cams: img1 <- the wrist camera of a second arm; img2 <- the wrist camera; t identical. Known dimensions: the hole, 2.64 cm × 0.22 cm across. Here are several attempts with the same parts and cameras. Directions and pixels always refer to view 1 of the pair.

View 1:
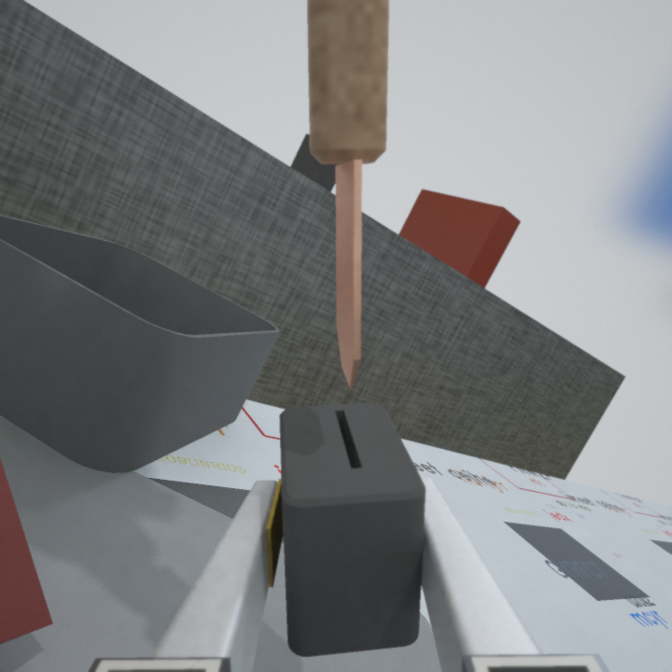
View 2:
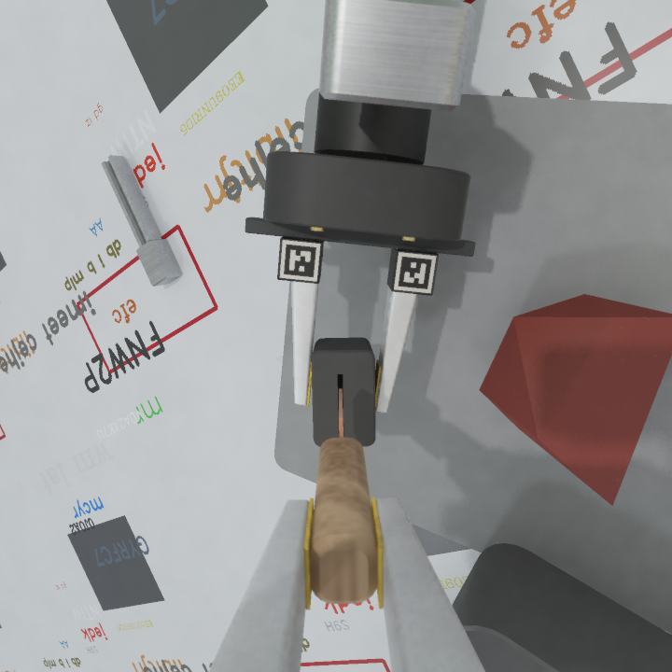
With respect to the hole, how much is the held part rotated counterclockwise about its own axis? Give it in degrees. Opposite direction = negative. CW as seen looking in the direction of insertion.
0
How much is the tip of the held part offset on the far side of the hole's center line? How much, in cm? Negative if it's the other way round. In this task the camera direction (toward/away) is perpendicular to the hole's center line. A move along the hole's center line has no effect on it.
0.00
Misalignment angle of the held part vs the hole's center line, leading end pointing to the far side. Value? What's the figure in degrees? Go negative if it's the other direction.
0
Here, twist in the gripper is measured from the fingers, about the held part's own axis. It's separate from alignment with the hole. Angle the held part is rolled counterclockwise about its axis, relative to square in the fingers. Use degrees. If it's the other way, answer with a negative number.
0
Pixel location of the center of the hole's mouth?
[347, 436]
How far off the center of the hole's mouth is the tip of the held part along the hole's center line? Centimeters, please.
1.34 cm

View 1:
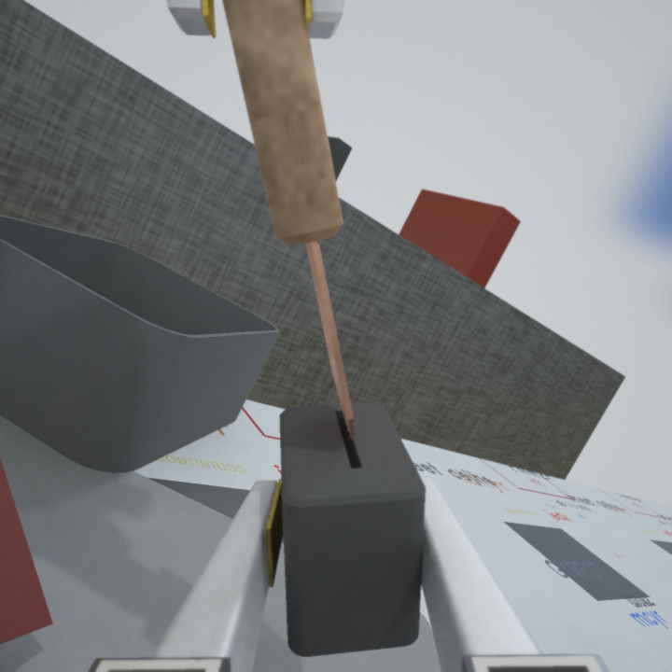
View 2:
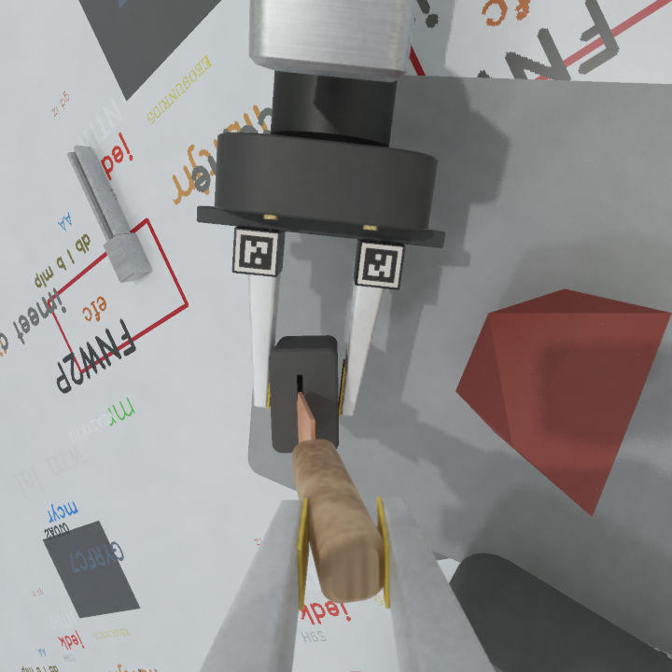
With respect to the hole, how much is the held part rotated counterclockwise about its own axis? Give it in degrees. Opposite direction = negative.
0
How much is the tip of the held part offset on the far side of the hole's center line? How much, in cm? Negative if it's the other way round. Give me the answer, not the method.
0.43
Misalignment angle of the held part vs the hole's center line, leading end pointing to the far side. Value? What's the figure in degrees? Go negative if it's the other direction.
2
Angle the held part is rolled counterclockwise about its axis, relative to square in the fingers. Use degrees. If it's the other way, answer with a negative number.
0
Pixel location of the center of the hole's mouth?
[347, 436]
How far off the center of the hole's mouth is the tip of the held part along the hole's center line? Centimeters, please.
0.03 cm

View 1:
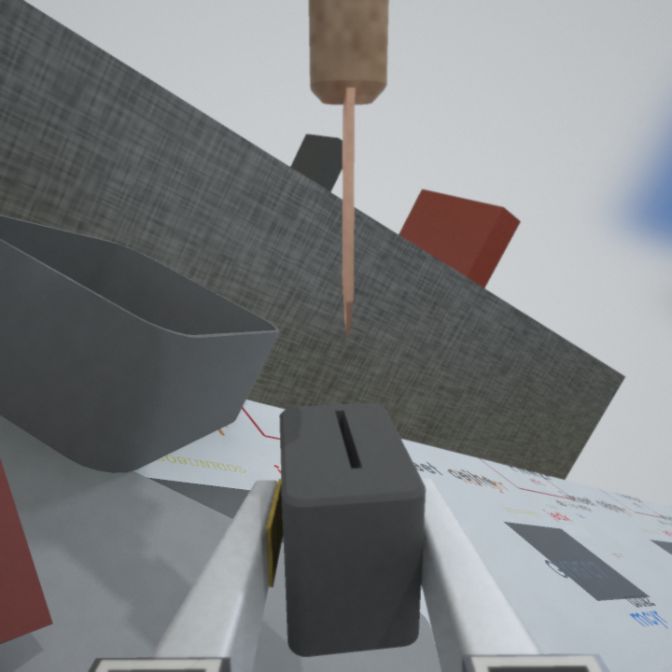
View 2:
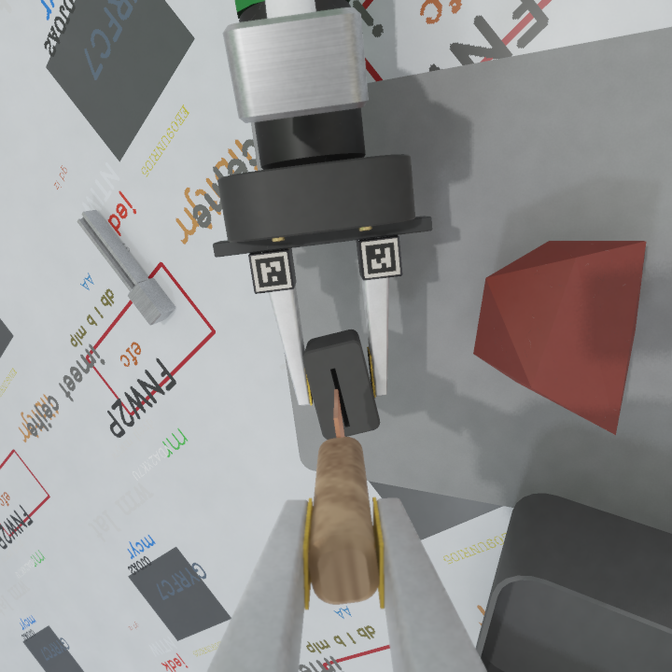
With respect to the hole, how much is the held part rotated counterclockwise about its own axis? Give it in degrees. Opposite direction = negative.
-6
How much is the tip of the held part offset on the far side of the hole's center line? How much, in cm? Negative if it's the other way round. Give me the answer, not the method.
0.03
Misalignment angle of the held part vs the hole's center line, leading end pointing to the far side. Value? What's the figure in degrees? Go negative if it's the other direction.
0
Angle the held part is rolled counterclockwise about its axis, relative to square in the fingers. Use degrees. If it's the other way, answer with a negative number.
7
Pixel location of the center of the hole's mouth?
[347, 436]
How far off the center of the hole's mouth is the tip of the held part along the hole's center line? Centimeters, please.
2.40 cm

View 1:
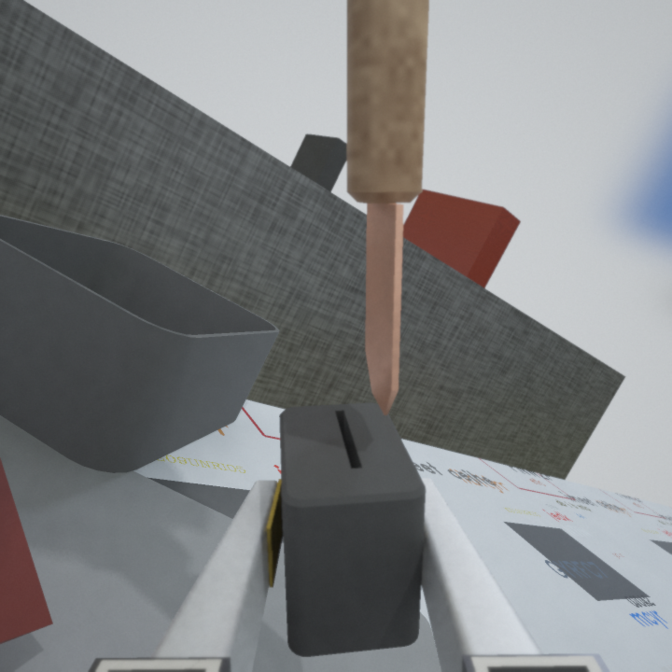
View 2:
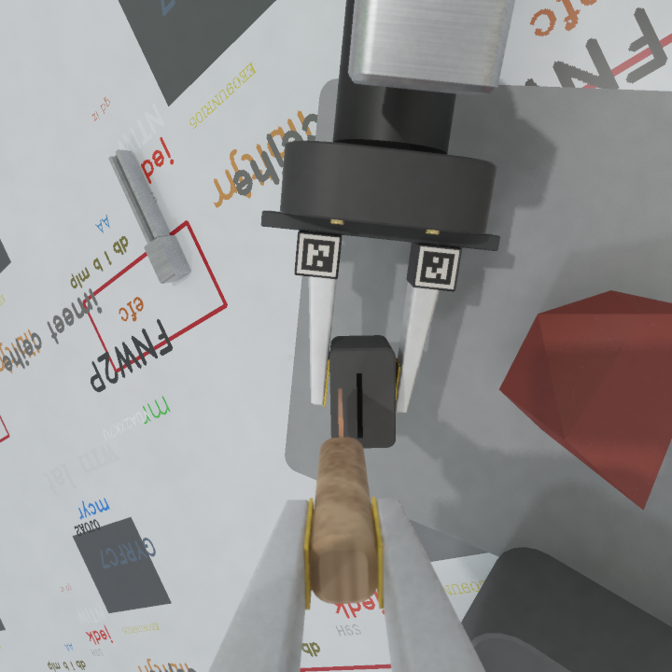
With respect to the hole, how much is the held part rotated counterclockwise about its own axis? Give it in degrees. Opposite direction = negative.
1
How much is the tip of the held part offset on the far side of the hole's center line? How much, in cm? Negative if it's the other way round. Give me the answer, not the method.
0.32
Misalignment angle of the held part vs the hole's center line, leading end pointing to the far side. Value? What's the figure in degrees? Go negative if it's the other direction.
0
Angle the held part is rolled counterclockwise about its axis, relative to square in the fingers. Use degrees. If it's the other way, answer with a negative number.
1
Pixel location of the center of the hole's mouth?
[347, 436]
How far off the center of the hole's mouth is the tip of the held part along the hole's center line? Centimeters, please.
0.63 cm

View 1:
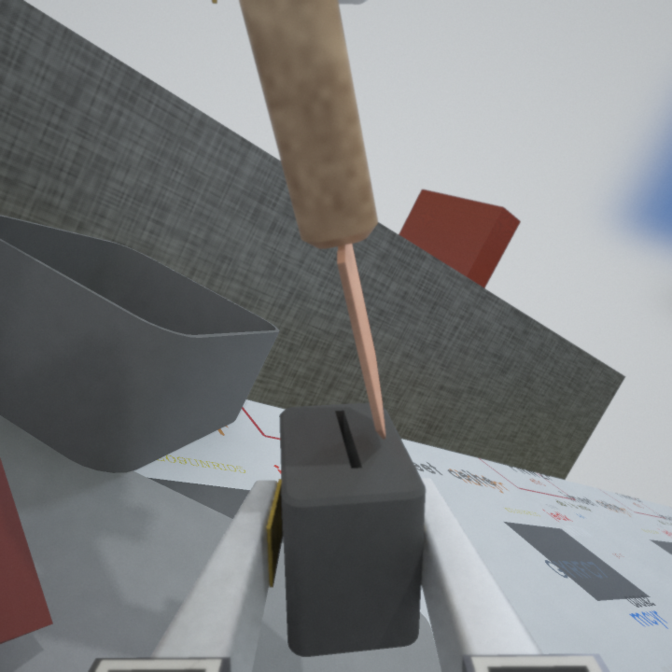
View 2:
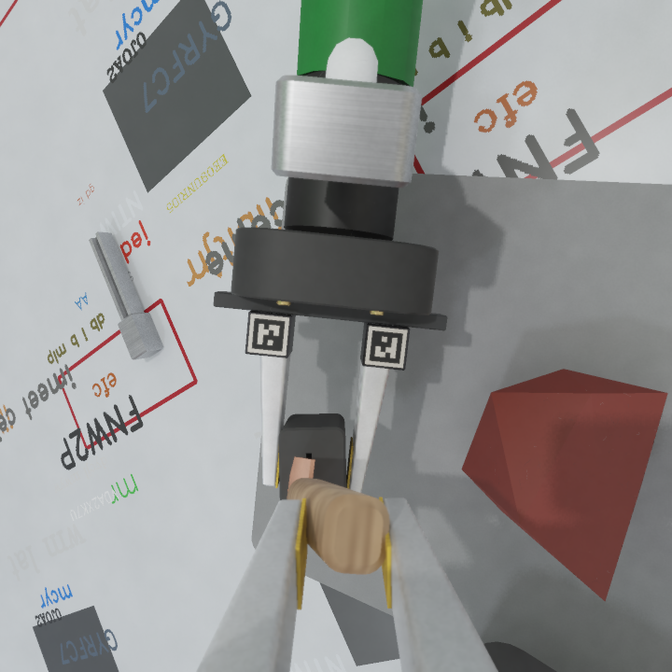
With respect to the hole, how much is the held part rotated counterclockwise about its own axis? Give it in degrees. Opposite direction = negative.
-9
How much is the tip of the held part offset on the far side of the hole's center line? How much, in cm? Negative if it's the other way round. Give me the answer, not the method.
0.15
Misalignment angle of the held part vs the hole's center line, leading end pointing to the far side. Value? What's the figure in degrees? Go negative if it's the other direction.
15
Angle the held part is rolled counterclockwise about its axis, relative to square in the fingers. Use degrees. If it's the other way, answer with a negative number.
-8
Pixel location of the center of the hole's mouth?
[347, 436]
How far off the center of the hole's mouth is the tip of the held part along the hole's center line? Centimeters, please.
0.33 cm

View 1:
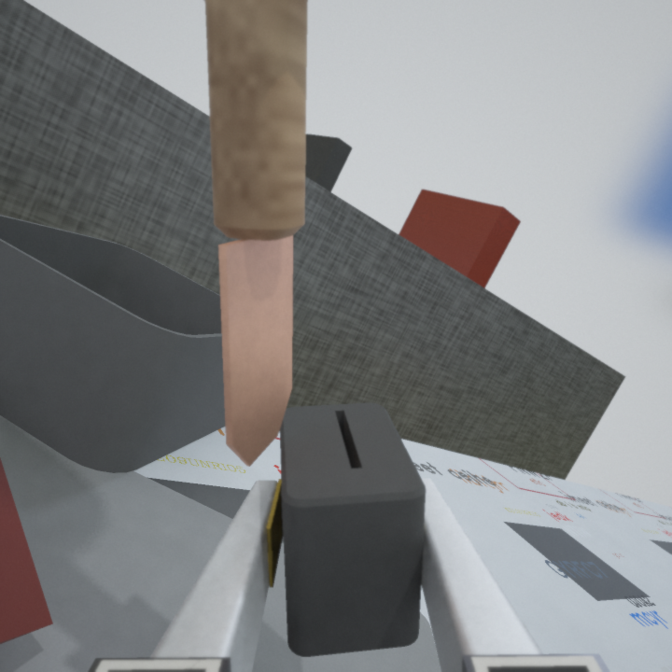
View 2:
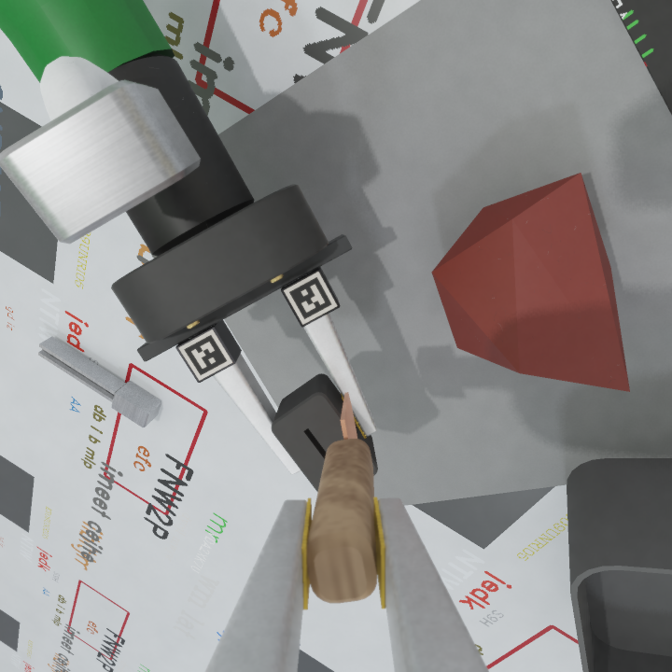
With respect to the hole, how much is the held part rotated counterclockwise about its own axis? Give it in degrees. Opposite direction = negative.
-25
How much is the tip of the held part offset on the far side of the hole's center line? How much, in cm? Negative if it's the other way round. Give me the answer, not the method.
-0.73
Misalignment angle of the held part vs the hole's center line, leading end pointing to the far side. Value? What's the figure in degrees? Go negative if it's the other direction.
2
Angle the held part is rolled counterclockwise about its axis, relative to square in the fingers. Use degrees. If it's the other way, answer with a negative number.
9
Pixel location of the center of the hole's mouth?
[347, 436]
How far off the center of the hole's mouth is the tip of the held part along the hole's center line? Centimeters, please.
0.14 cm
